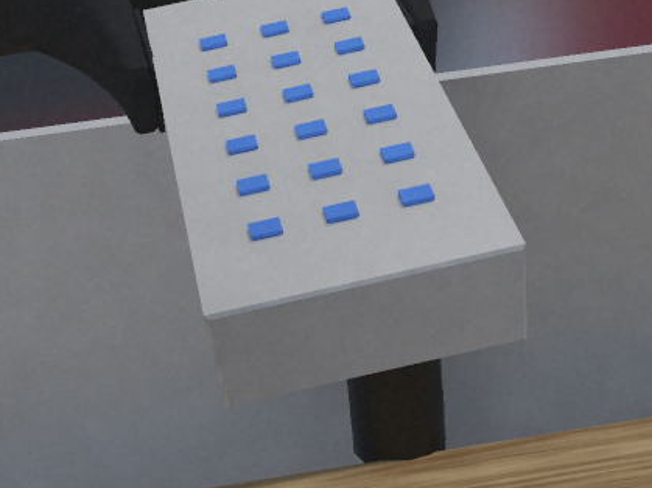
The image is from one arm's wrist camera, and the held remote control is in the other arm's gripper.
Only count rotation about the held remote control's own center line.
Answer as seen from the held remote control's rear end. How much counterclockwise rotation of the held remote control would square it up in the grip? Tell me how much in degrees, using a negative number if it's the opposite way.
5
